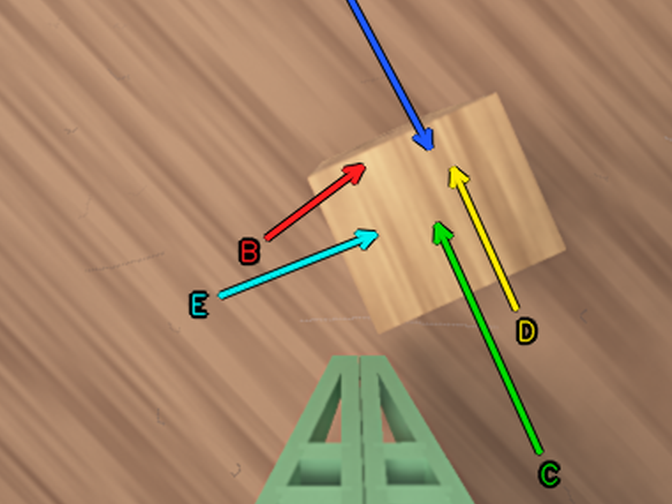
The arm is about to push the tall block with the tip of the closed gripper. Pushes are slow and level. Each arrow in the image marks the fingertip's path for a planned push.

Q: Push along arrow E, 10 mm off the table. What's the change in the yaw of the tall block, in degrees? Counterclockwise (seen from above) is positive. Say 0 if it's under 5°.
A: 22
